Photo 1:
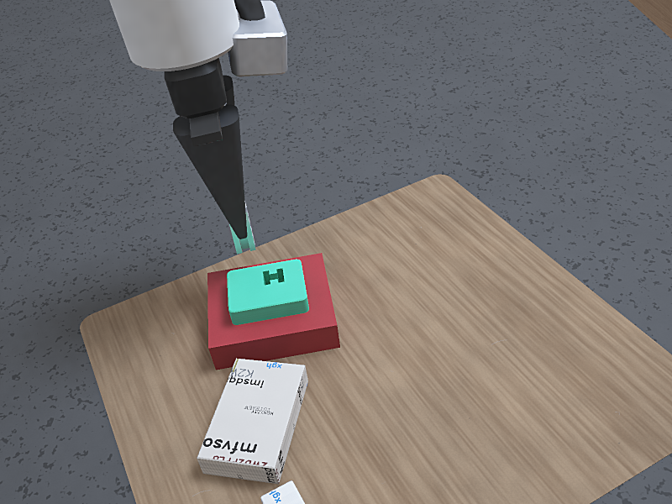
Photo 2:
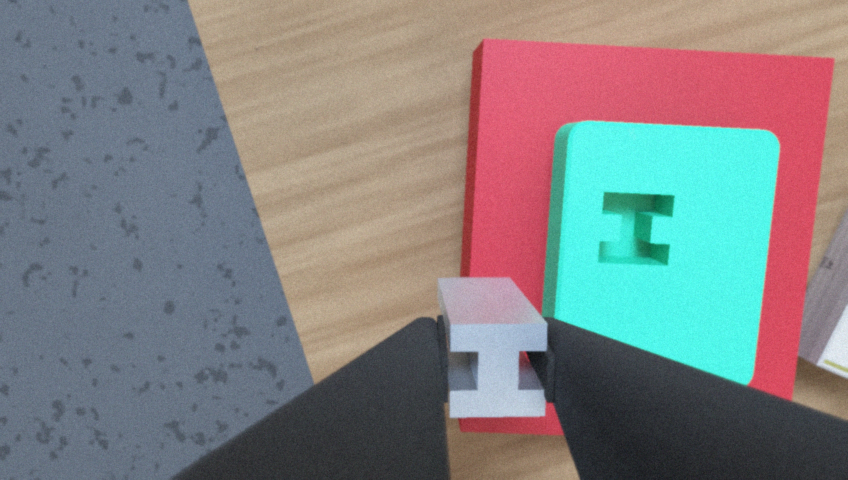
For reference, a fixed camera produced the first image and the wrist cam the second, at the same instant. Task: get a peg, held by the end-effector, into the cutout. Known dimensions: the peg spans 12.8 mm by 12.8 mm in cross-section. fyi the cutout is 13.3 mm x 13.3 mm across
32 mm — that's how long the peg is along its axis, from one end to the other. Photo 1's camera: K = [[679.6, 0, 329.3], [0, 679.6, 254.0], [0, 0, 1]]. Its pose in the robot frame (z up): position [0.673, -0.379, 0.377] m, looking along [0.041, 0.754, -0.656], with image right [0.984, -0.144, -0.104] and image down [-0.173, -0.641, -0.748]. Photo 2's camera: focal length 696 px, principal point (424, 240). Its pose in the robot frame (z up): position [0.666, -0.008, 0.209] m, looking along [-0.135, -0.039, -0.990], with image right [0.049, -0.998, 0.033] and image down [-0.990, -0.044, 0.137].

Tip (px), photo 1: (245, 246)
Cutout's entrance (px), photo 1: (273, 276)
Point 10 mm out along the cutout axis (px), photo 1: (270, 265)
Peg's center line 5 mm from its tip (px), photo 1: (244, 240)
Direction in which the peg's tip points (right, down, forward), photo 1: [0.10, 0.75, 0.66]
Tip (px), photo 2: (473, 312)
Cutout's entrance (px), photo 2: (636, 229)
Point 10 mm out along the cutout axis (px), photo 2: (655, 236)
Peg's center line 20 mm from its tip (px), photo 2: (487, 344)
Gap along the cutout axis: 4.9 mm
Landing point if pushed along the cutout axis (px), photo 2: (470, 306)
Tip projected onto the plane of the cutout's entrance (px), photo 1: (246, 251)
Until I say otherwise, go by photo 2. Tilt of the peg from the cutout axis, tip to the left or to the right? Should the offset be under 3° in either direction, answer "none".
none
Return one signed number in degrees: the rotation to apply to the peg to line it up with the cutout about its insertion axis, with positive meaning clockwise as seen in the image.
3
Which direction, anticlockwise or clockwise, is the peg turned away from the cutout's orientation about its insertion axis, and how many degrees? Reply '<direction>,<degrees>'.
anticlockwise,3
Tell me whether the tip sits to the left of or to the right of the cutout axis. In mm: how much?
30.4 mm left
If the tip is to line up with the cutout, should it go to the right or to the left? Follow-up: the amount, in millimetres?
30.4 mm right
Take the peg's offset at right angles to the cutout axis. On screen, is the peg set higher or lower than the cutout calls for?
lower
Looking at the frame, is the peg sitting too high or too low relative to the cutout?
Too low
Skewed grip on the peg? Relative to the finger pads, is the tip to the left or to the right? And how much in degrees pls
2° left
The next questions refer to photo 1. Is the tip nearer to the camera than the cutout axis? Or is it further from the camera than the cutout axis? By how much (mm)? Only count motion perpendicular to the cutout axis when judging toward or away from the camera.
30.9 mm further
